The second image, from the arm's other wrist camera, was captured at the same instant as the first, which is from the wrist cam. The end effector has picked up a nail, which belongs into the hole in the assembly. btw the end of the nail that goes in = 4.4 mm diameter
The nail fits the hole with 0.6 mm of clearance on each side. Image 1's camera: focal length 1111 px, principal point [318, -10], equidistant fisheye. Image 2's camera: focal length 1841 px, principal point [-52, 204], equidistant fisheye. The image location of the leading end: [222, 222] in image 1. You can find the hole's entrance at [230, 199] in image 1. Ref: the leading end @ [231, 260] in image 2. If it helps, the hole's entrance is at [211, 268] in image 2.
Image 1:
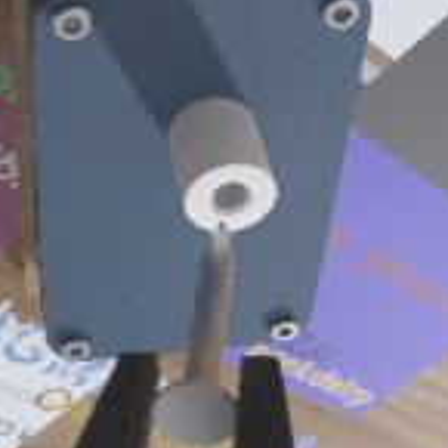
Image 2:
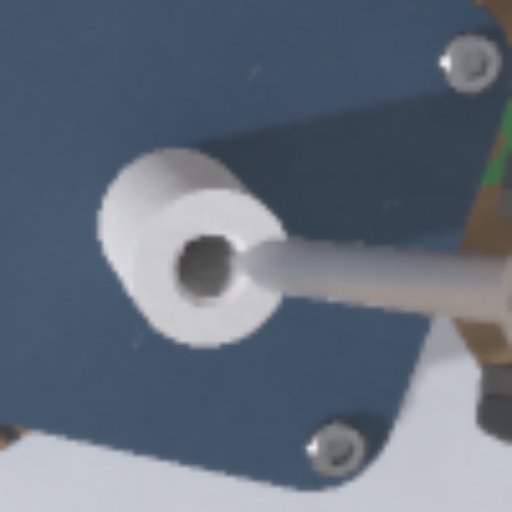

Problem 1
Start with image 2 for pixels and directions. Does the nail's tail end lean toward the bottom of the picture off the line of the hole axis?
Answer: no
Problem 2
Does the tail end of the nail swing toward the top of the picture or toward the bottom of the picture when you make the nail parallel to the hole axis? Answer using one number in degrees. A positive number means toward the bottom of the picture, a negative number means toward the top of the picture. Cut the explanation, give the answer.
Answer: 12
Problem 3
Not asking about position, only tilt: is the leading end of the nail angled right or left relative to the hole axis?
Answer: left
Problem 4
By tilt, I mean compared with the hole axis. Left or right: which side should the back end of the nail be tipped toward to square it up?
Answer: Left
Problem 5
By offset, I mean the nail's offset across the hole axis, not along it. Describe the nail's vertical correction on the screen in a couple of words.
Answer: Move it down
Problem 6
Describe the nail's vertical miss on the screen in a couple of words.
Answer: Too far up
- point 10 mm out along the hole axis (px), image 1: [244, 248]
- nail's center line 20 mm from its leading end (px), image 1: [211, 305]
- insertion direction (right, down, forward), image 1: [-0.25, -0.56, 0.79]
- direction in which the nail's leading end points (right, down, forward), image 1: [0.00, -0.35, 0.94]
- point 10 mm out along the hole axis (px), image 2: [241, 304]
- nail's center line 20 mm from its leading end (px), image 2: [373, 276]
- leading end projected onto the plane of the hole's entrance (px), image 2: [218, 245]
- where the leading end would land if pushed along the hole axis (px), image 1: [216, 200]
